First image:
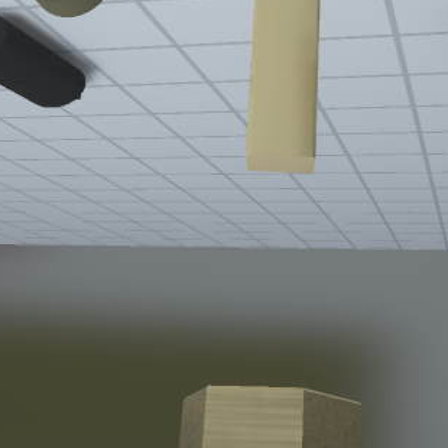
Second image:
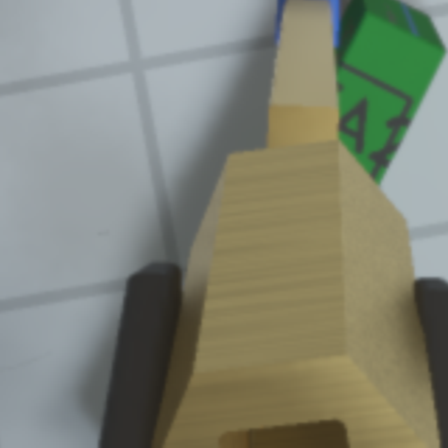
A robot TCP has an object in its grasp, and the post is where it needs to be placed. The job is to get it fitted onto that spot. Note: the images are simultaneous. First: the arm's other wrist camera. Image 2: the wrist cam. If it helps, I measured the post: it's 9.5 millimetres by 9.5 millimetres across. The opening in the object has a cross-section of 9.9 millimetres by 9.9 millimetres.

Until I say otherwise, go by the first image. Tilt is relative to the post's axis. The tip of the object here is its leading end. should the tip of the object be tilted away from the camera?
no
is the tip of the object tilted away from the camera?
yes
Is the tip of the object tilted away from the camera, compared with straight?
Yes
